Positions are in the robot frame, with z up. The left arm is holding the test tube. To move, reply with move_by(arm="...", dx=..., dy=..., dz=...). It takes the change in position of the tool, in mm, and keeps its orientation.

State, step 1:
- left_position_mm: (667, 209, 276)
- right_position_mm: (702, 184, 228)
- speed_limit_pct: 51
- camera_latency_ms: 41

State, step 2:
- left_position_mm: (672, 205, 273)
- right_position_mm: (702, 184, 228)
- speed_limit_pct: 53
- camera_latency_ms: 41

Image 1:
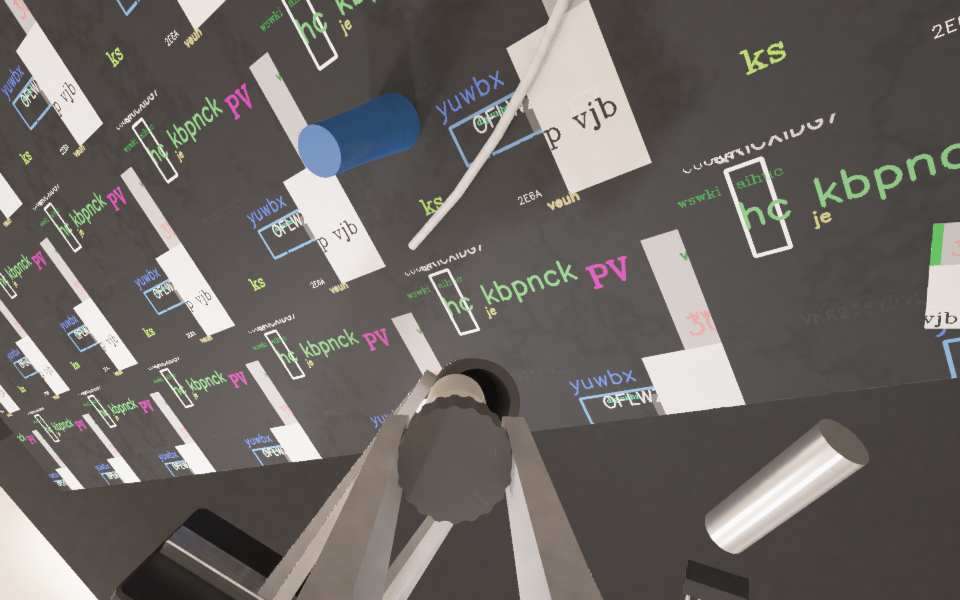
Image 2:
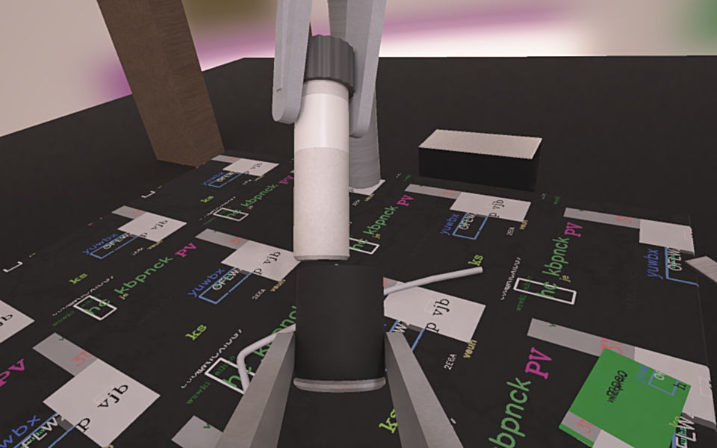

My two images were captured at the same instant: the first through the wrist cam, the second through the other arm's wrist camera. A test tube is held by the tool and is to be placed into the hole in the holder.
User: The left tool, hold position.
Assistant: move_by(arm="left", dx=0, dy=0, dz=0)
